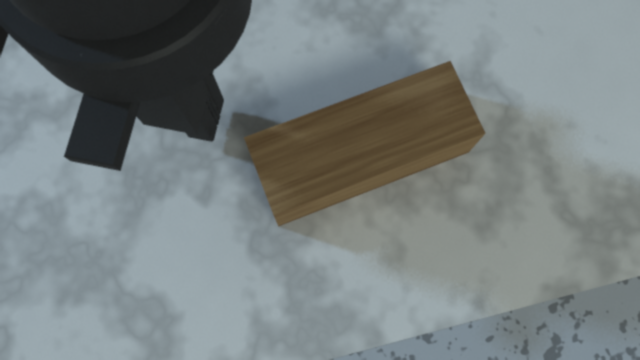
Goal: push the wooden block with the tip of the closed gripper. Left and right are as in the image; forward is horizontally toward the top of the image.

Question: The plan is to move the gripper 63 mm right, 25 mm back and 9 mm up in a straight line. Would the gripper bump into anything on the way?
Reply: Yes.
